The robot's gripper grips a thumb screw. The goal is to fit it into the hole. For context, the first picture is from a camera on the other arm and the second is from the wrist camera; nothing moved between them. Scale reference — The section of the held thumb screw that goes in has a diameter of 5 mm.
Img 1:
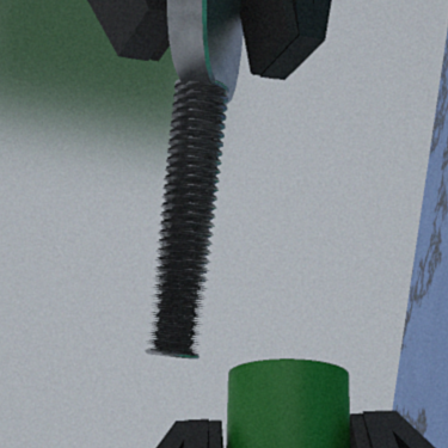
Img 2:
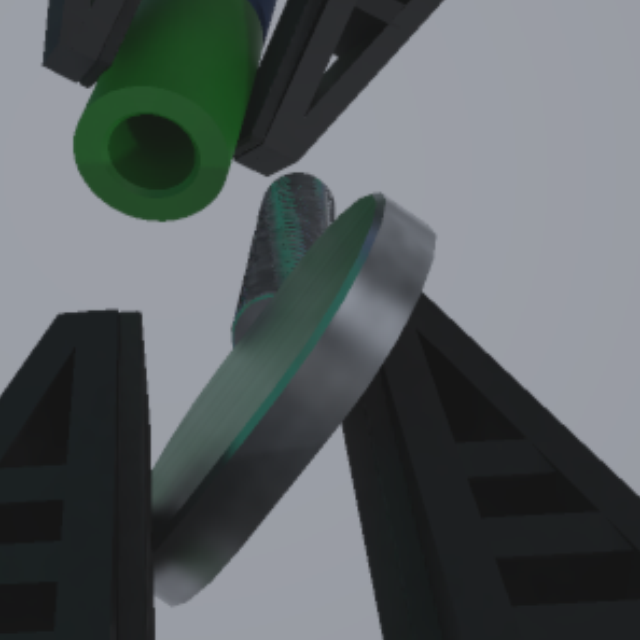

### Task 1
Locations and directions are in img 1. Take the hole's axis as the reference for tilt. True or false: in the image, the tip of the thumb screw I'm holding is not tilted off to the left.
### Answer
False
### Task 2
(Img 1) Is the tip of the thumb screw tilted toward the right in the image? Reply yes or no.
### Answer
no
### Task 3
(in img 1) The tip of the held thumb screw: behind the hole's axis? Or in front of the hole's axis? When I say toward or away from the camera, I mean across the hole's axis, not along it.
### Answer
in front
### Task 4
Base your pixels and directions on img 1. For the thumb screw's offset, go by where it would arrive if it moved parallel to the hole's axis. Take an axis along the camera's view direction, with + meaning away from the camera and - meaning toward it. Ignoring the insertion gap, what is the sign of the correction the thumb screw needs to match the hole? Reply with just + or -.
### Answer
+
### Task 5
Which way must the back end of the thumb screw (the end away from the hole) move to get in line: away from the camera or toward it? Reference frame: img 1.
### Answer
Away from the camera
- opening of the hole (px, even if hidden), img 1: (288, 375)
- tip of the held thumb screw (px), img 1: (172, 356)
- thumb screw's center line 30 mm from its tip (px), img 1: (210, 18)
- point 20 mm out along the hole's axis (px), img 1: (289, 177)
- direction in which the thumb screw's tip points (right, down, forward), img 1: [-0.11, 0.99, -0.01]
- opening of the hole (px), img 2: (150, 155)
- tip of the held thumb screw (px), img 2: (298, 206)
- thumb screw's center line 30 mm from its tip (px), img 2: (270, 386)
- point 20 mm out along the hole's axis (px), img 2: (81, 341)
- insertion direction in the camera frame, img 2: [0.20, -0.54, 0.82]
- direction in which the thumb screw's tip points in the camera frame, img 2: [0.14, -0.26, 0.95]
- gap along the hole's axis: 0.8 mm
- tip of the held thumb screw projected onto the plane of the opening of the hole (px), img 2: (299, 199)
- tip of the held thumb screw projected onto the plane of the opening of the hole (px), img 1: (171, 365)
